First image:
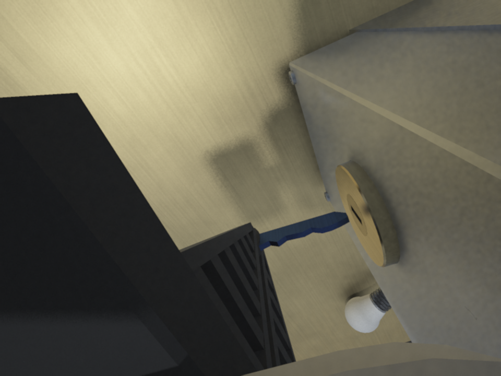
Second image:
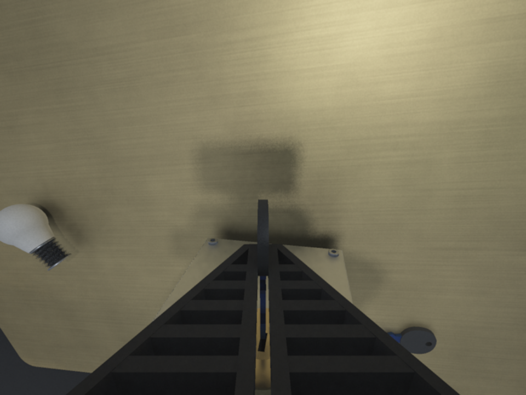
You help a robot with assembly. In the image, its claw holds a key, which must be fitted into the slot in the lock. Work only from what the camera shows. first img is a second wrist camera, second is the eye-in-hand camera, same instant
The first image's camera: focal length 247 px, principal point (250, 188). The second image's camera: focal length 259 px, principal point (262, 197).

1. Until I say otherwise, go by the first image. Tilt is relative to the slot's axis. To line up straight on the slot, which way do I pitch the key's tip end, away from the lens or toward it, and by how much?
Away from the lens, 4°

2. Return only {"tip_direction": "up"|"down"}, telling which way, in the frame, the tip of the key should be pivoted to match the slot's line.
{"tip_direction": "up"}

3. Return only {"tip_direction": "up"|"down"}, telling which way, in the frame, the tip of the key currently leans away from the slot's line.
{"tip_direction": "down"}

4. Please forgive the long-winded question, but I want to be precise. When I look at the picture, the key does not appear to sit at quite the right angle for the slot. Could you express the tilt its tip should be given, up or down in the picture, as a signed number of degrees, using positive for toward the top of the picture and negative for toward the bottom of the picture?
+3°
